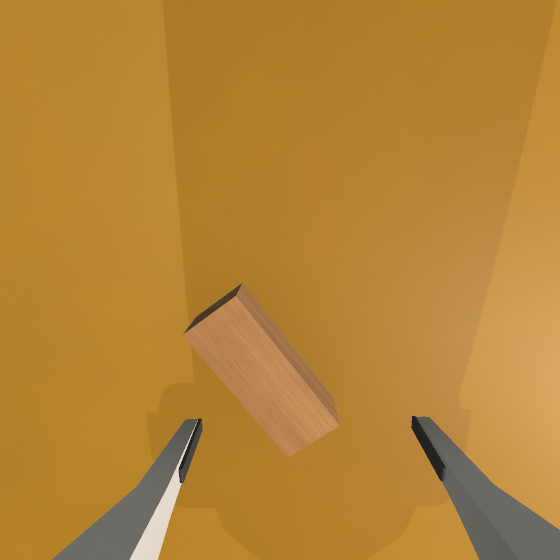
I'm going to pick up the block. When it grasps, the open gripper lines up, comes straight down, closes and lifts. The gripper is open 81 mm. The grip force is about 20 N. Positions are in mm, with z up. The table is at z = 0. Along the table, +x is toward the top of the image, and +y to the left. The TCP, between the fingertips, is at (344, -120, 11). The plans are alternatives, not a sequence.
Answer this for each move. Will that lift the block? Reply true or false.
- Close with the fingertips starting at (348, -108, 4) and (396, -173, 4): false
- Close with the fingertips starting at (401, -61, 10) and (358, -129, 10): false
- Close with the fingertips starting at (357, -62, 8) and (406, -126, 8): true
